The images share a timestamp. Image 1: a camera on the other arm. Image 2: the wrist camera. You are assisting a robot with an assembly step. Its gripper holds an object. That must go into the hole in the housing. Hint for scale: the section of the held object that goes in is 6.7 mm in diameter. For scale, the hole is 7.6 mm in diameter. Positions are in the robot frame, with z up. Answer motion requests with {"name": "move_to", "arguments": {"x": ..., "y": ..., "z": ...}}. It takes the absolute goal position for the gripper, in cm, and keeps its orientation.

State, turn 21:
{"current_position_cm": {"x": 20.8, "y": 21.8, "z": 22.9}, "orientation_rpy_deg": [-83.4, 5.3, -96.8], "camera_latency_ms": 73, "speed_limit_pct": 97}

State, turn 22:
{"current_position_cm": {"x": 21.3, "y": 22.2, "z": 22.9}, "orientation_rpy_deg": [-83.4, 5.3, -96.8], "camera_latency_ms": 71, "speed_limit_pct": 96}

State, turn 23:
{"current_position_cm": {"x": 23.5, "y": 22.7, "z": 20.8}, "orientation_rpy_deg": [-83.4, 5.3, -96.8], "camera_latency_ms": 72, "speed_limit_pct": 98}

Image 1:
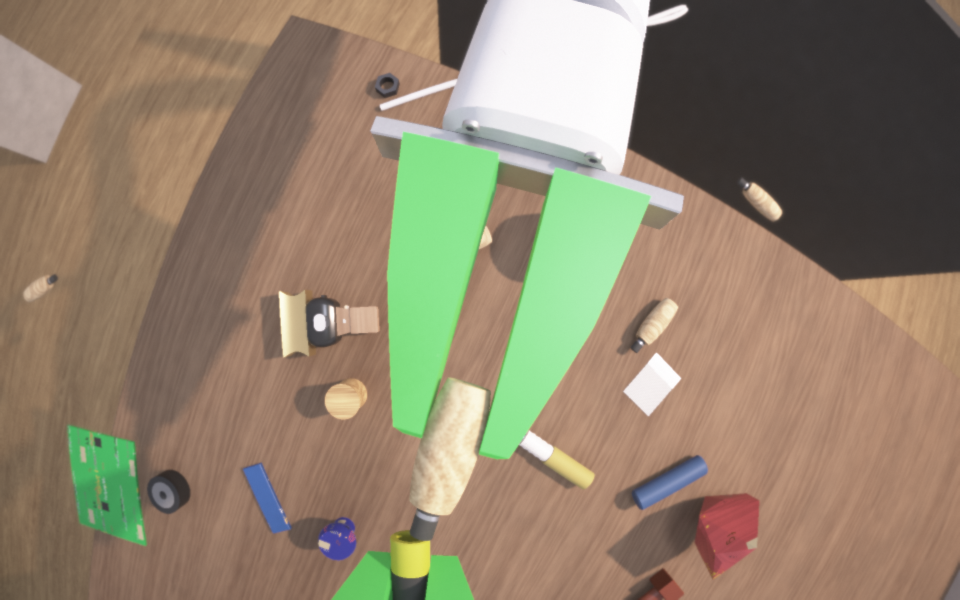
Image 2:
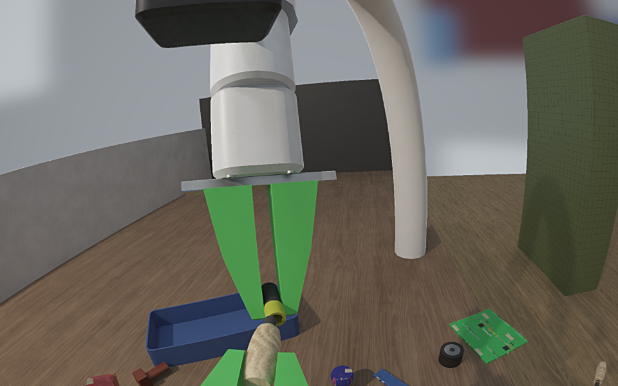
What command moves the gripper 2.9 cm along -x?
{"name": "move_to", "arguments": {"x": 20.6, "y": 22.7, "z": 20.8}}

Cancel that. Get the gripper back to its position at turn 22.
{"name": "move_to", "arguments": {"x": 21.3, "y": 22.2, "z": 22.9}}
